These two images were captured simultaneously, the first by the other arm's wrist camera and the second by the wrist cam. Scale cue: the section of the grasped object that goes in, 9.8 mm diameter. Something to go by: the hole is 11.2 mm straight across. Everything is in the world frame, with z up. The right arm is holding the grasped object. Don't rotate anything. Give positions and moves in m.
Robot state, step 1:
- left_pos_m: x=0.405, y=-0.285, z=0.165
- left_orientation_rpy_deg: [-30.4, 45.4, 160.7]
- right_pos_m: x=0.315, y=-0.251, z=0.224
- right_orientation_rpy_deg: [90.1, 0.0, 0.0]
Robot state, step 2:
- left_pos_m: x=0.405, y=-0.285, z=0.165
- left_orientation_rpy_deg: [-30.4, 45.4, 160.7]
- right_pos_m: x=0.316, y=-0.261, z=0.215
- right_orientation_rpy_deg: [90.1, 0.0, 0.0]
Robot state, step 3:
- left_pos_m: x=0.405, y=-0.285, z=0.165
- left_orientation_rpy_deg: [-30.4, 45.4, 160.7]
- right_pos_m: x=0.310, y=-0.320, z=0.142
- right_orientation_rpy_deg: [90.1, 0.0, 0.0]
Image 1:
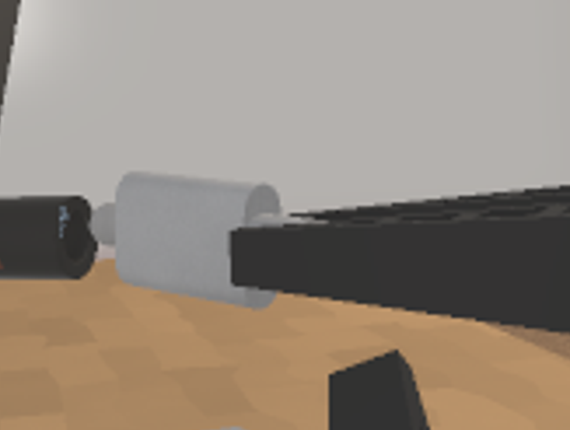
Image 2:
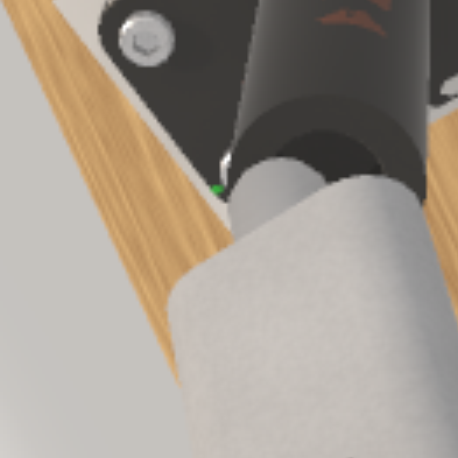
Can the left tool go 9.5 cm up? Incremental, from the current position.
x=0.000, y=0.000, z=0.095
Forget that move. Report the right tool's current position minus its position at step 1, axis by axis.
x=-0.005, y=-0.069, z=-0.082
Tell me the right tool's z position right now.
0.142
